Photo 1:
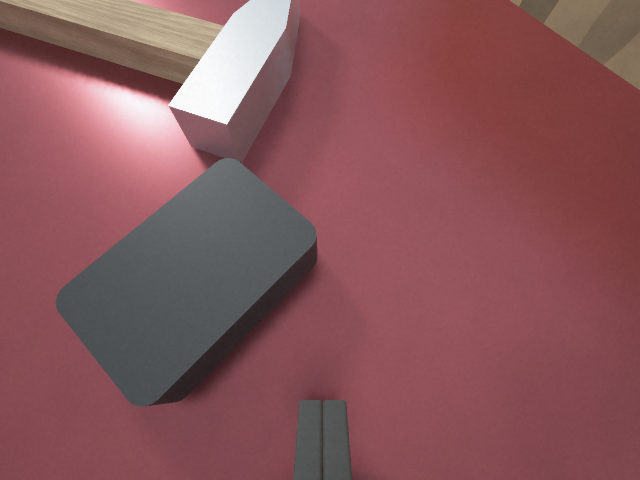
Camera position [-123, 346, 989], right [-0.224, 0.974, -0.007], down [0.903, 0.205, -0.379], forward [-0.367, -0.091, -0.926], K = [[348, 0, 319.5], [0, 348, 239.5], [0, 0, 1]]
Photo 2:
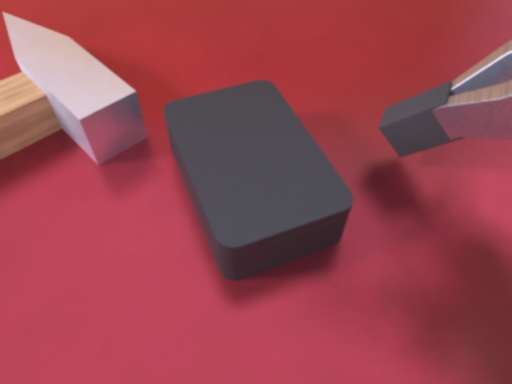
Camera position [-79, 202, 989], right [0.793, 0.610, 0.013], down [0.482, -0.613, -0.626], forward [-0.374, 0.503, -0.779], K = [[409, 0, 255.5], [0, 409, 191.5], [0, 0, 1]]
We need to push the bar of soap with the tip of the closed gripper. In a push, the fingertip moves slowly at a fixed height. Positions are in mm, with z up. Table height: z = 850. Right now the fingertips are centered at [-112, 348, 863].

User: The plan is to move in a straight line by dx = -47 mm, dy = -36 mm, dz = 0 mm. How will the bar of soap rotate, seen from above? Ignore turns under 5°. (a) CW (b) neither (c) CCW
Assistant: c

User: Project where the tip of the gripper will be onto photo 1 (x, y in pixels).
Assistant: [258, 262]

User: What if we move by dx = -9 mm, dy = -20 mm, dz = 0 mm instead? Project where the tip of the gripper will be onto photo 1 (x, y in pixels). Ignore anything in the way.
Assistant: [270, 376]

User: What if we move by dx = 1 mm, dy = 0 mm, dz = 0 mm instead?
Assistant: [321, 425]
